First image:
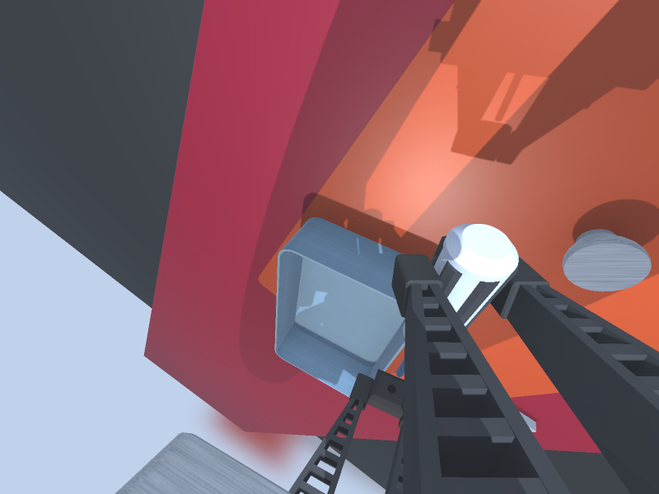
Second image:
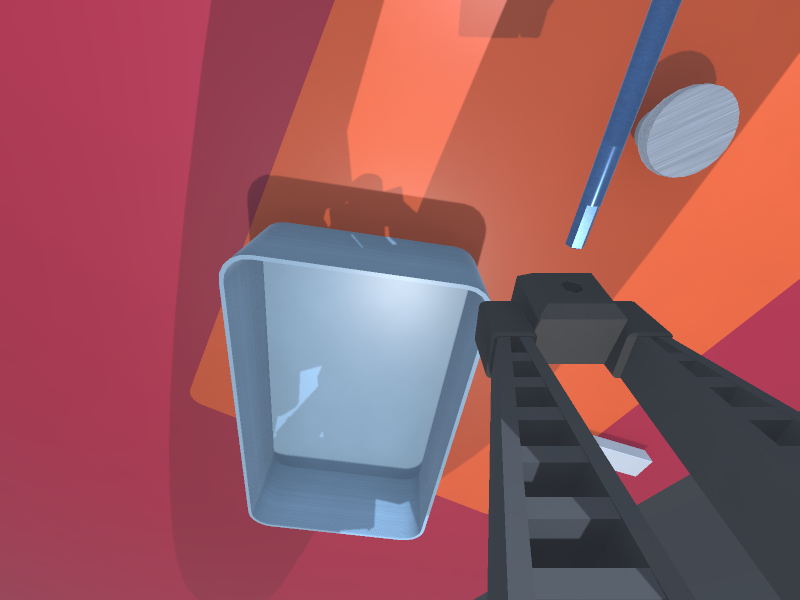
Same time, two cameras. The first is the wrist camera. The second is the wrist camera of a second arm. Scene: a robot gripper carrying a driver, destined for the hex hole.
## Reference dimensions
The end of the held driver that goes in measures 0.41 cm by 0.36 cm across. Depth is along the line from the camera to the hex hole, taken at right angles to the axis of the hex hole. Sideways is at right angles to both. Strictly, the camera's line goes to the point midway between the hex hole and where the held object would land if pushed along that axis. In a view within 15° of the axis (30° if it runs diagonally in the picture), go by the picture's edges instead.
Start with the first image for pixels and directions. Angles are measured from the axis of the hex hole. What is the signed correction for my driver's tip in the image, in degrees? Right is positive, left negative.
2°
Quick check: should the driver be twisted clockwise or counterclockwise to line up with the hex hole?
clockwise
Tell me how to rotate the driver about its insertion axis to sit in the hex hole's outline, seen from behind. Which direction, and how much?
Clockwise, 18 degrees
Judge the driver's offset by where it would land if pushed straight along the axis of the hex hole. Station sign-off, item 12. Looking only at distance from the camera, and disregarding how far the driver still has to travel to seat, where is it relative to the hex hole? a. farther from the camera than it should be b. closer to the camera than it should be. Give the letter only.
a
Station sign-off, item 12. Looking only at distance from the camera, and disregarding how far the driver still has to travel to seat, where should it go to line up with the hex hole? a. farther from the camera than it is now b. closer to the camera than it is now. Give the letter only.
b
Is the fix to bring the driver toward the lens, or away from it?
Toward the lens, 7.0 mm.
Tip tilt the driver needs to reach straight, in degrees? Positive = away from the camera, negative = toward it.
+2°
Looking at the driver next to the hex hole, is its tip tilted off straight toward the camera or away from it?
Its tip is tilted off toward the camera.
